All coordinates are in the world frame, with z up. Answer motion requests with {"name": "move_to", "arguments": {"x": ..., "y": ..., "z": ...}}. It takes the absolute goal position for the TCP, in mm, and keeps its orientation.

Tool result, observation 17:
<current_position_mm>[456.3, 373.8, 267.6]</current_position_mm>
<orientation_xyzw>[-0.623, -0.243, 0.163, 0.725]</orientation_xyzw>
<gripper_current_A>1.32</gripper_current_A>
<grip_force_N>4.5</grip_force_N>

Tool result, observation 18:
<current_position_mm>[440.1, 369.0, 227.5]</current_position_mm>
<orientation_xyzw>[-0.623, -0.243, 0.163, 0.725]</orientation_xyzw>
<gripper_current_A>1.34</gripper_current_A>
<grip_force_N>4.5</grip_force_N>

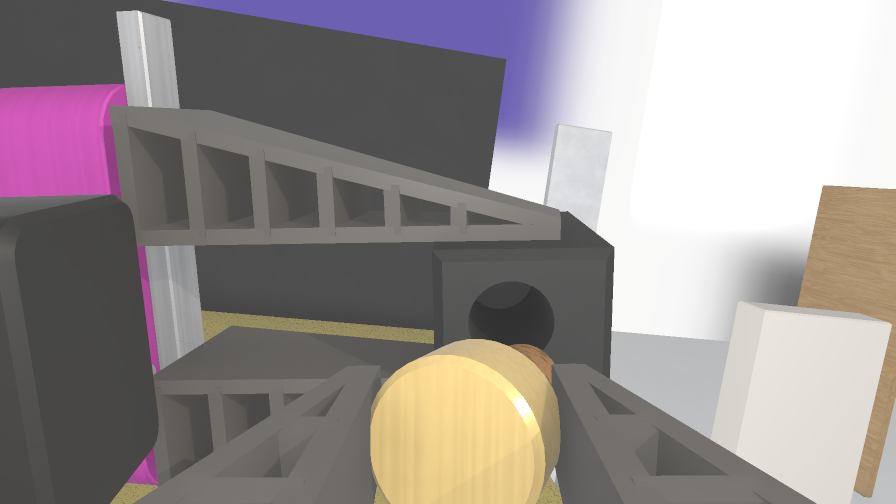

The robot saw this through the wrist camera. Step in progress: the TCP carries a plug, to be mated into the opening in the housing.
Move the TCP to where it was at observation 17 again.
{"name": "move_to", "arguments": {"x": 456.3, "y": 373.8, "z": 267.6}}

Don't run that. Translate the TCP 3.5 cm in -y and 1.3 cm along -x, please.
{"name": "move_to", "arguments": {"x": 427.1, "y": 334.0, "z": 227.5}}
